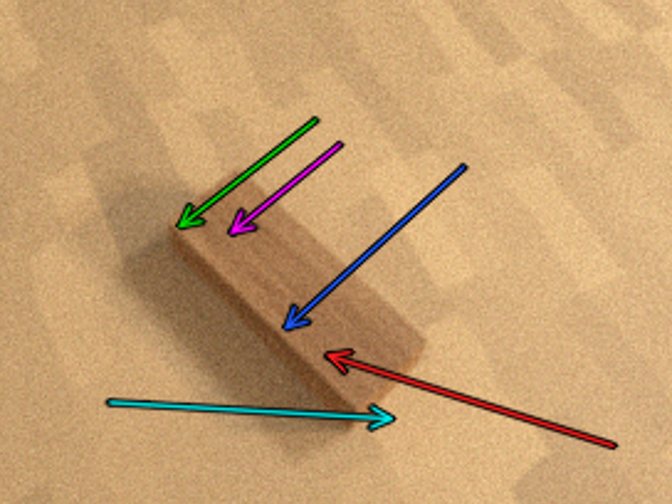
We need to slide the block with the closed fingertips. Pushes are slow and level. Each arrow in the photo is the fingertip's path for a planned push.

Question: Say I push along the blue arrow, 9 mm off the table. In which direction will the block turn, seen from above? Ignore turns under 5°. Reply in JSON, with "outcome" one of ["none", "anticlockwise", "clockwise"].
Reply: {"outcome": "clockwise"}
